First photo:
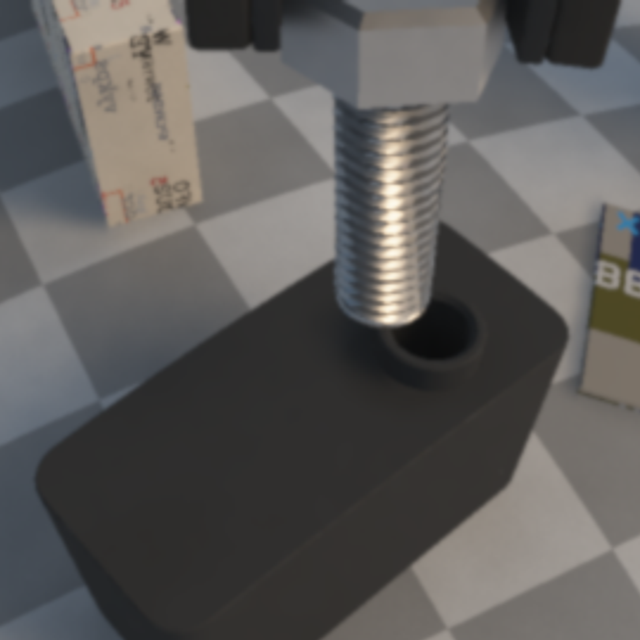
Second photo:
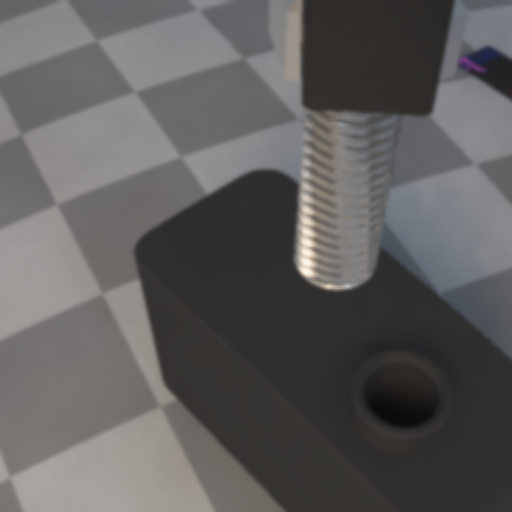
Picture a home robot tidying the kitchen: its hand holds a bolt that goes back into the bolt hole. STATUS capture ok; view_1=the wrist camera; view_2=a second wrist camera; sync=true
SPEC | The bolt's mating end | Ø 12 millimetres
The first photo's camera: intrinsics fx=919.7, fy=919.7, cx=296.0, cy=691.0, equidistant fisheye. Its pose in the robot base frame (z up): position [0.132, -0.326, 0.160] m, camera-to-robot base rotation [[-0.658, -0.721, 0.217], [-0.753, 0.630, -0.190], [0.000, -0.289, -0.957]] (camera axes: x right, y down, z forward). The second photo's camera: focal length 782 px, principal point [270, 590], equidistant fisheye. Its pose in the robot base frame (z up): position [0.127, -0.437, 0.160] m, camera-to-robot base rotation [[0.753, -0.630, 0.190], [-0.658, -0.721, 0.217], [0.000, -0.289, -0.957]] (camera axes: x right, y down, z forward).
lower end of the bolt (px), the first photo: [382, 294]
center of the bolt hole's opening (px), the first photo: [431, 324]
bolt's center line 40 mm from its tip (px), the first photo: [395, 22]
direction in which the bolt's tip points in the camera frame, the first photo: [0.04, 0.30, 0.95]
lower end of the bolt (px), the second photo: [335, 261]
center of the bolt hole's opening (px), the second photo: [402, 390]
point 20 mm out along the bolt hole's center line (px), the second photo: [423, 318]
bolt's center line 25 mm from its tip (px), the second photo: [351, 127]
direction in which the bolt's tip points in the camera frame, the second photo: [-0.01, 0.33, 0.95]
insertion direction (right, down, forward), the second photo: [0.00, 0.29, 0.96]
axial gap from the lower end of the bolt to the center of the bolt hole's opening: 20.4 mm
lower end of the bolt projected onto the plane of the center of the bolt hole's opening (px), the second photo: [326, 340]
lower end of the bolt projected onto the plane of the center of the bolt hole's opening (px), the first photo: [371, 387]
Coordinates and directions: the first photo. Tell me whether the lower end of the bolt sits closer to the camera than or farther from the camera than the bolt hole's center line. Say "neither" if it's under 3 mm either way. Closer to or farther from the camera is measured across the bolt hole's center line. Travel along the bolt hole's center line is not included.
closer
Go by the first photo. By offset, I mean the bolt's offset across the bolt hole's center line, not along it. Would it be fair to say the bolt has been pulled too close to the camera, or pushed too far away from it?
pulled
